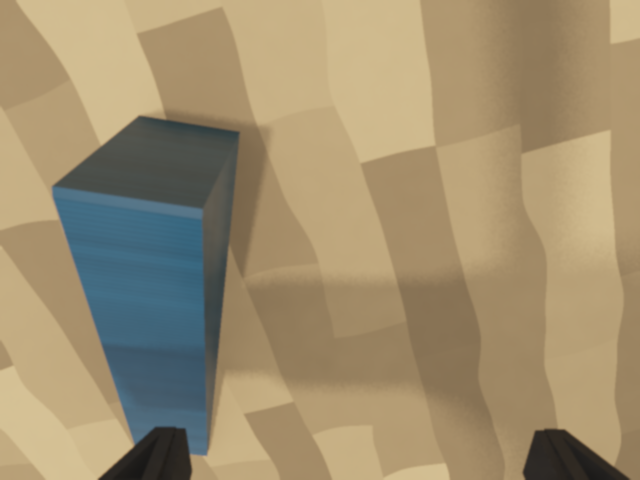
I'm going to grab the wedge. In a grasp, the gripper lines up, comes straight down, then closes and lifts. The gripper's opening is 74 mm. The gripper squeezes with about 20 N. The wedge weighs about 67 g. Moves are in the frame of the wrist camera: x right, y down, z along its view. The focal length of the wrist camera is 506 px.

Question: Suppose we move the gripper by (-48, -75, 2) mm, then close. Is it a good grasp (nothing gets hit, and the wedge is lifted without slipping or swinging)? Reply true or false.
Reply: true
